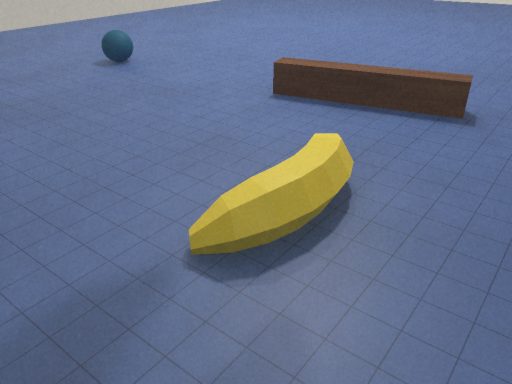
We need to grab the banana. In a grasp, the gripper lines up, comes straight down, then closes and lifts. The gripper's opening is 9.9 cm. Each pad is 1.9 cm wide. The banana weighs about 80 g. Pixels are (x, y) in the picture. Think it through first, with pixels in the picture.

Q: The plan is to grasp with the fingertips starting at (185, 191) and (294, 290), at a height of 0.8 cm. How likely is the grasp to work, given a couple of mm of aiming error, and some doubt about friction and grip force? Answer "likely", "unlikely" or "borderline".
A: Way in: clear.
The fingers overlap it by 2.0 cm from their tips.
Width at the pads: 3.0 cm
Once gripped, the pads press on it about 10° from head-on.
Weight: about 80 g
Center of mass: (297, 183), 5.1 cm horizontally from the middle of where it's gripped
The pads can hold that.
Answer: likely
